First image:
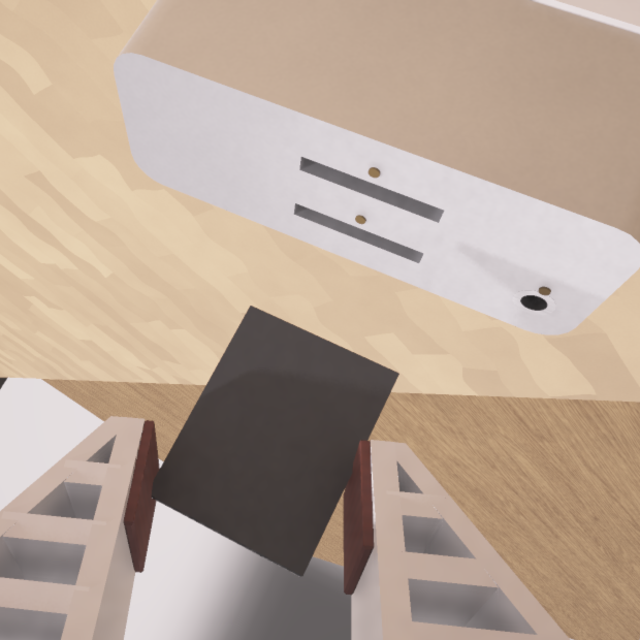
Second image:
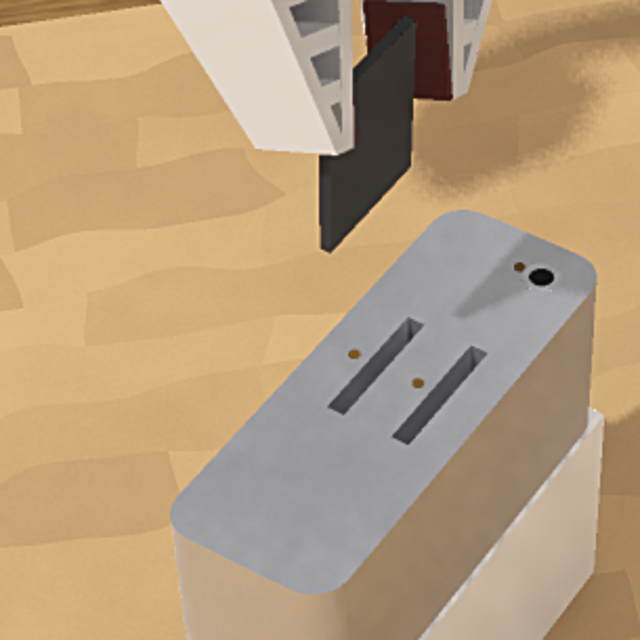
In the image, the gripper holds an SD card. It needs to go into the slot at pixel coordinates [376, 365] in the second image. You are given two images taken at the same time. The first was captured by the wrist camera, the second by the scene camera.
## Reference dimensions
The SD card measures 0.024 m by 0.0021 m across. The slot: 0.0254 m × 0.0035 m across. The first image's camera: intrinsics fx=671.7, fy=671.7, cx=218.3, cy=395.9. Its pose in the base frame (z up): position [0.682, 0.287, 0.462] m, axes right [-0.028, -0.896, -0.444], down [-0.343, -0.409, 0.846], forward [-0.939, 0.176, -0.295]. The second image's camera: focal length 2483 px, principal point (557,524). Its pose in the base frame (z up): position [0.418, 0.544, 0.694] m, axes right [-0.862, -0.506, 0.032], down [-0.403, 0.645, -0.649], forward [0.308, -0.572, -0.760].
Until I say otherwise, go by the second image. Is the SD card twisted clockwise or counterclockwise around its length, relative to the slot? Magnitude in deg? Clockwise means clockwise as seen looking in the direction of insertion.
0°
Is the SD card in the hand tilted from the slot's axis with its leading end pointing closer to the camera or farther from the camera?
Farther
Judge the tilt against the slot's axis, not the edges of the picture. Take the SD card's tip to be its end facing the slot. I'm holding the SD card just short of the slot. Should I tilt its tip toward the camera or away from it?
Toward the camera.
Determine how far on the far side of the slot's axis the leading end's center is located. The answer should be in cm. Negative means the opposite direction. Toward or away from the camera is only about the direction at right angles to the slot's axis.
0.59
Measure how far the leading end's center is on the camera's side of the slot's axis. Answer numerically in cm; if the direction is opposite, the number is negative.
-0.59
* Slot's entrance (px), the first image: (369,189)
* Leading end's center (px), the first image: (323,340)
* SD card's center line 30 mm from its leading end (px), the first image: (229,522)
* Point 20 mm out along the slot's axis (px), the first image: (322,284)
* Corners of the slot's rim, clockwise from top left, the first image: (301,156), (444,210), (438,223), (299,169)
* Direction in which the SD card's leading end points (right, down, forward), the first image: [0.47, -0.85, 0.23]
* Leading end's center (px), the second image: (366,207)
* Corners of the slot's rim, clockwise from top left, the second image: (408,317), (425,324), (343,415), (326,407)
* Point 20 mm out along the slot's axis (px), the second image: (373,280)
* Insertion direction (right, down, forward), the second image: [-0.03, 0.65, 0.76]
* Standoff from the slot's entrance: 3.09 cm
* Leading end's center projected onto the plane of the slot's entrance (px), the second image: (370,341)
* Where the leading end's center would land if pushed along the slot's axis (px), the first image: (399,183)
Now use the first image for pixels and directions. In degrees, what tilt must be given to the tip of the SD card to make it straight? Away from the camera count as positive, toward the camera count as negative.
+4°
